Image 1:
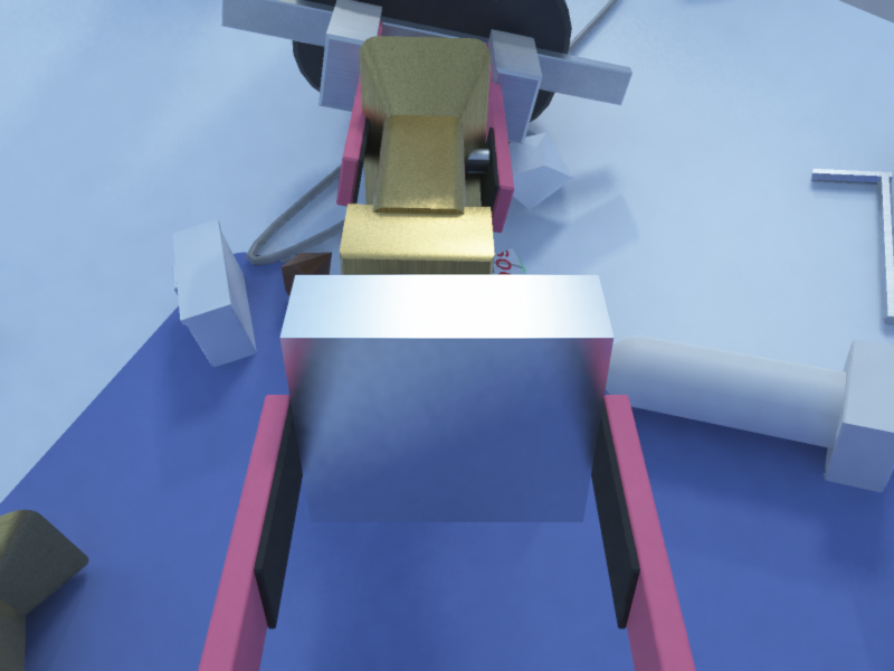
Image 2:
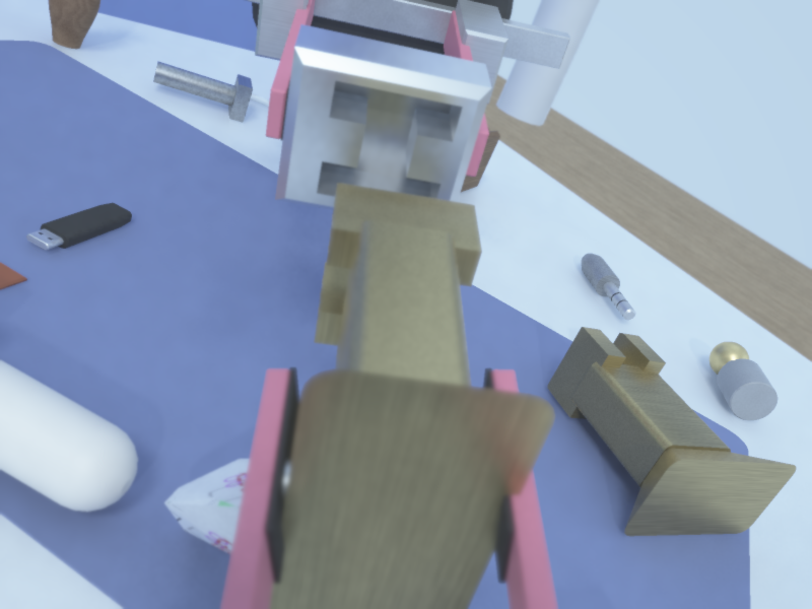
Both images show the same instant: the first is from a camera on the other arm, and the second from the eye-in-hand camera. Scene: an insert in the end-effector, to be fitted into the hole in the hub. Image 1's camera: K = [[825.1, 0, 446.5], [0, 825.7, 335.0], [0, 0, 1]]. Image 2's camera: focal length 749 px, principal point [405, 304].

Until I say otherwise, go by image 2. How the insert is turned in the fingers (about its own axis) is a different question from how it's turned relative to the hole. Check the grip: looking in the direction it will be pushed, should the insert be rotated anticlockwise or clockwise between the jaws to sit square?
It should be rotated anticlockwise between the jaws.

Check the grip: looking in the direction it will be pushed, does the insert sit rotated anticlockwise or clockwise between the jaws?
It sits rotated clockwise between the jaws.

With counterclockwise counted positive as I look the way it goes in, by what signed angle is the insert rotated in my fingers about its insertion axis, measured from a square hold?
-10.1°

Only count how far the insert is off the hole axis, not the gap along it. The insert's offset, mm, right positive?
2 mm

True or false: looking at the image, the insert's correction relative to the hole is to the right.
False

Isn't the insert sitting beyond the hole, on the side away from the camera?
Yes

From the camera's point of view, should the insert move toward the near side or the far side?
Toward the near side.

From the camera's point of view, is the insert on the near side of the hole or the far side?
The far side.
